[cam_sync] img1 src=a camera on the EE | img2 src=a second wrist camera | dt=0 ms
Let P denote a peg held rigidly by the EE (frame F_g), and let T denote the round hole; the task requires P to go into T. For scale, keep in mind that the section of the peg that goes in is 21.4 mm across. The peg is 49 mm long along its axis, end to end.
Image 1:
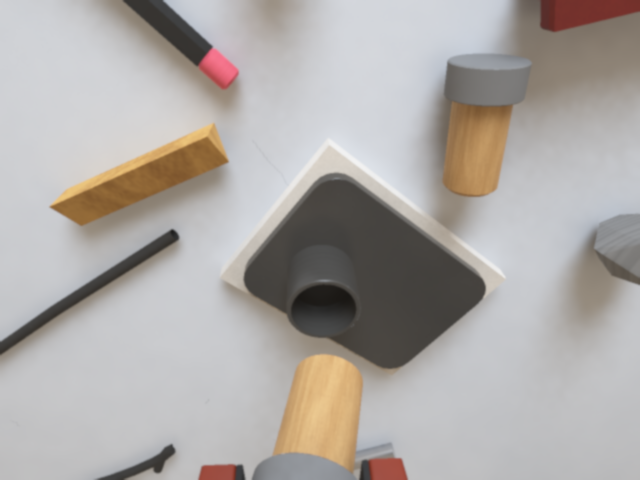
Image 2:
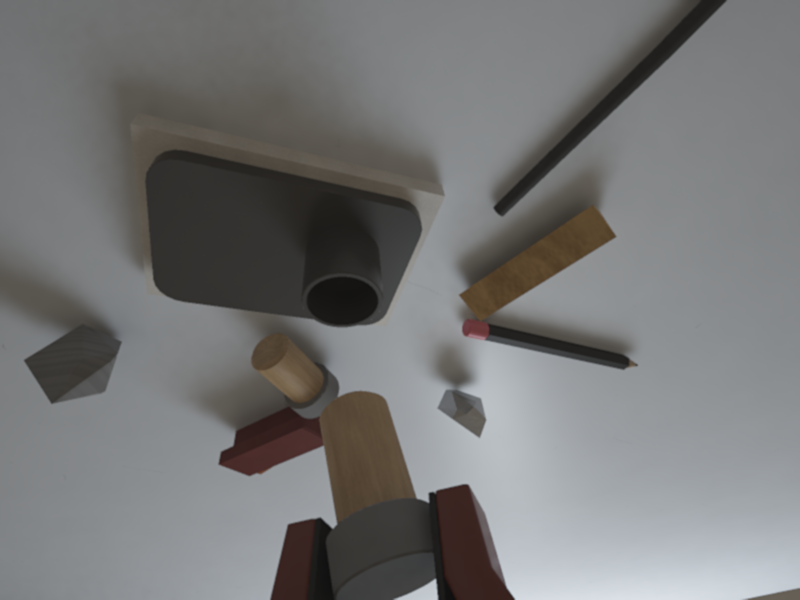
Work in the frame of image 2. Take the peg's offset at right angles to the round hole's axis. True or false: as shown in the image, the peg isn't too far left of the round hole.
True

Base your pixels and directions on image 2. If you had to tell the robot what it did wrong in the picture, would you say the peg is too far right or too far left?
I'd say it's too far right.

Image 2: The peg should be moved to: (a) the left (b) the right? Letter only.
a

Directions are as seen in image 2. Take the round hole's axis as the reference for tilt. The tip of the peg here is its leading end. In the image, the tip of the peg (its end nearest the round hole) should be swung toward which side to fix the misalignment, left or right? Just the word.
right

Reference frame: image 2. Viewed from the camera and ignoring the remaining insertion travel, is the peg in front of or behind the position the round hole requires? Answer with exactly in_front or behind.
behind

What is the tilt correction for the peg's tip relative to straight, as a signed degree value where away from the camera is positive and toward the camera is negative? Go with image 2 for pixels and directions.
-6°
